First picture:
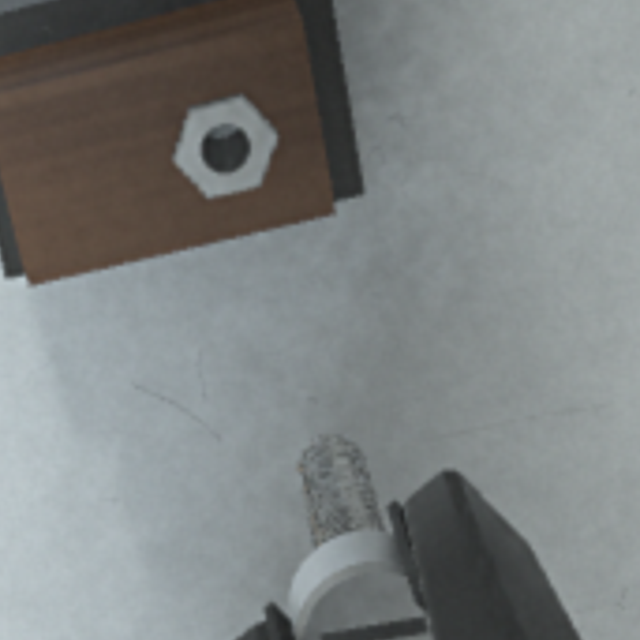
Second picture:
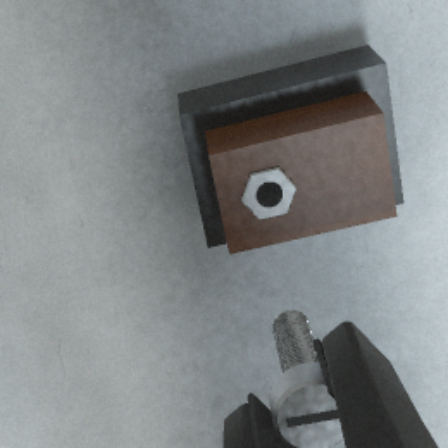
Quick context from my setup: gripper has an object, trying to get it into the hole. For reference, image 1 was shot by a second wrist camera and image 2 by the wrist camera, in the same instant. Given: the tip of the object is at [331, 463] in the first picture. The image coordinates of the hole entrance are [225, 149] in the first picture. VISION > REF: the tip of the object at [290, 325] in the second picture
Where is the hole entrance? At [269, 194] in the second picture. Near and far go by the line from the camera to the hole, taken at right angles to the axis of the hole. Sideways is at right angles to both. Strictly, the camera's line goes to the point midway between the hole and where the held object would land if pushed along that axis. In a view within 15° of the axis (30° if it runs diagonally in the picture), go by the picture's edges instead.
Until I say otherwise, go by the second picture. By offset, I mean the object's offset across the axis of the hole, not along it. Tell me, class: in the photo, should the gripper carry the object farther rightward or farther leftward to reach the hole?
It should carry it farther rightward.
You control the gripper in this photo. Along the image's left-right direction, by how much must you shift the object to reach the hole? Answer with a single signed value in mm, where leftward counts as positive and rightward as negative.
-2.9 mm
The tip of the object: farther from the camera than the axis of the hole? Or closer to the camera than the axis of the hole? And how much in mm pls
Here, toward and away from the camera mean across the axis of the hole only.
6.1 mm closer
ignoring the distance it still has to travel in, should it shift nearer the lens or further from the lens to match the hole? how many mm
further from the lens, 6.1 mm
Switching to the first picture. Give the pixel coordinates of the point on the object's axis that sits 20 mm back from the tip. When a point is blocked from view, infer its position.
[356, 563]
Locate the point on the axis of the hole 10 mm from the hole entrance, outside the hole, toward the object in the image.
[229, 170]
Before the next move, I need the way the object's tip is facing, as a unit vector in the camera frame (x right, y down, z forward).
[0.07, -0.48, 0.87]
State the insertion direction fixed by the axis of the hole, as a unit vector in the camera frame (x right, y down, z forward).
[0.07, -0.48, 0.87]
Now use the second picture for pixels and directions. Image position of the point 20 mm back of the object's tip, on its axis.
[304, 379]
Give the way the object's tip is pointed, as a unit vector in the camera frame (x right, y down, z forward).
[0.07, -0.48, 0.87]
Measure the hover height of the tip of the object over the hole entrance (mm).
89.1
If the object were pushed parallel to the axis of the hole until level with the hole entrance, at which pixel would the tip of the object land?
[250, 174]
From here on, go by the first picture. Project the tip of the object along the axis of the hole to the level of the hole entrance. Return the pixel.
[261, 187]
